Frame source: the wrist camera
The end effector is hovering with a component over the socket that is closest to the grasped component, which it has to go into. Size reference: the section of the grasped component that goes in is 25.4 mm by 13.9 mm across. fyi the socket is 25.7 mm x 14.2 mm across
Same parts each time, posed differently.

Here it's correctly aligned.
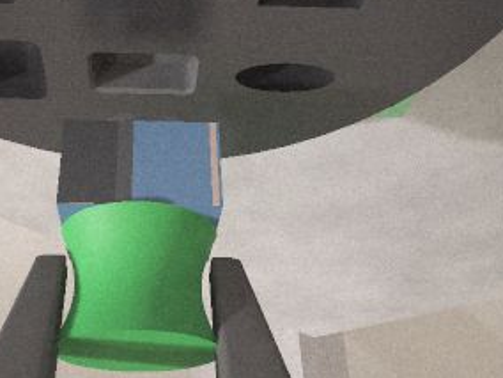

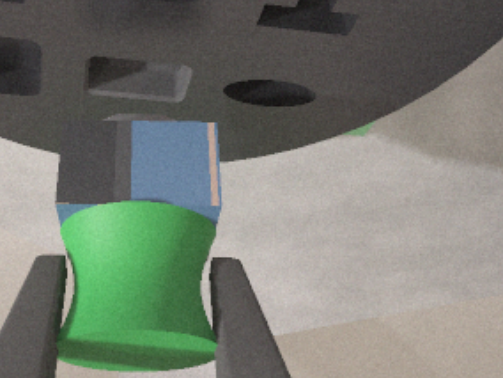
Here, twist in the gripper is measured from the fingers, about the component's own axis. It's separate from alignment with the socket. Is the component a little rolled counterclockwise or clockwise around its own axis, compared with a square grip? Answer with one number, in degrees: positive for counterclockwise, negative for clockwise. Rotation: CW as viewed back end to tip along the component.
0

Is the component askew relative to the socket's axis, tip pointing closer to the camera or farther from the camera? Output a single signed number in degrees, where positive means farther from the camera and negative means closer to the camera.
0

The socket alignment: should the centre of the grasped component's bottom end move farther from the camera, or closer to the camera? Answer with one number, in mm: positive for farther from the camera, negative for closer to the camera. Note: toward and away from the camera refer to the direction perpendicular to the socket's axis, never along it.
5.8
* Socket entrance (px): x=136, y=80
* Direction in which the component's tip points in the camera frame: [0.00, -0.86, 0.52]

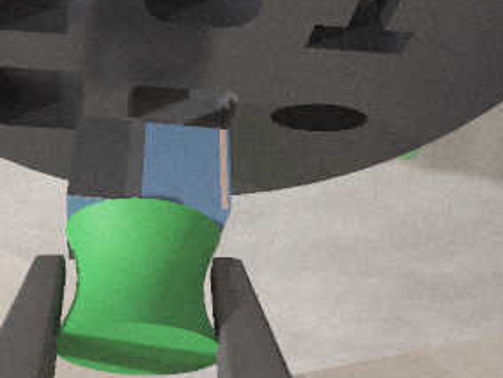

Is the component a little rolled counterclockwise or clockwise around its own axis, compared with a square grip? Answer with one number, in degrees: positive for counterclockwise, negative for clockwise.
-4

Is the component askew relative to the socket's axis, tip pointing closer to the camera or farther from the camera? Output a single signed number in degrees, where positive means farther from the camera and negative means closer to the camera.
0

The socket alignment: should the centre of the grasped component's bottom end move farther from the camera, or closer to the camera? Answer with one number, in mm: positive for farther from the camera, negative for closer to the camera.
3.3
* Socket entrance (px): x=181, y=109
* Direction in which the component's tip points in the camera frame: [0.04, -0.82, 0.57]

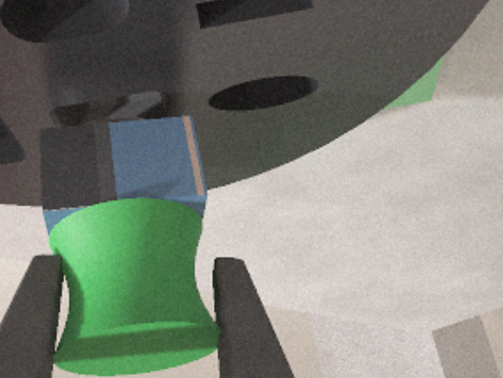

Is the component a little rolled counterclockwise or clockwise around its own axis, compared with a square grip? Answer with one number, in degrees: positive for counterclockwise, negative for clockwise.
0

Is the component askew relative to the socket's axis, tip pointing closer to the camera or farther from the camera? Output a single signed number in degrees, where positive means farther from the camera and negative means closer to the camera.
1

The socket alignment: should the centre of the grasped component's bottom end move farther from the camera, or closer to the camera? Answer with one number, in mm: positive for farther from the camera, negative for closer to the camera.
-2.2
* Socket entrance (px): x=111, y=119
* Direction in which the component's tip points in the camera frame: [-0.13, -0.83, 0.55]

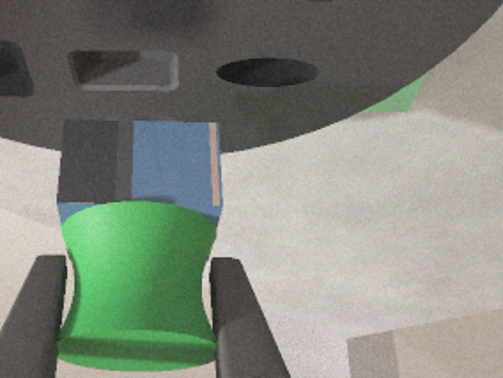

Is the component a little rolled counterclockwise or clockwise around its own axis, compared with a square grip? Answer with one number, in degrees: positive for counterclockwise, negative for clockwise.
0

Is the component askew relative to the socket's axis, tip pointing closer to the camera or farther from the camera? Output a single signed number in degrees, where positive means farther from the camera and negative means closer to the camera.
0

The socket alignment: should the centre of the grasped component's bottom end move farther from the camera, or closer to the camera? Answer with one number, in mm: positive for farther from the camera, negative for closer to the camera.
1.0
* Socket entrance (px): x=124, y=71
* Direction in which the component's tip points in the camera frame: [0.01, -0.86, 0.52]
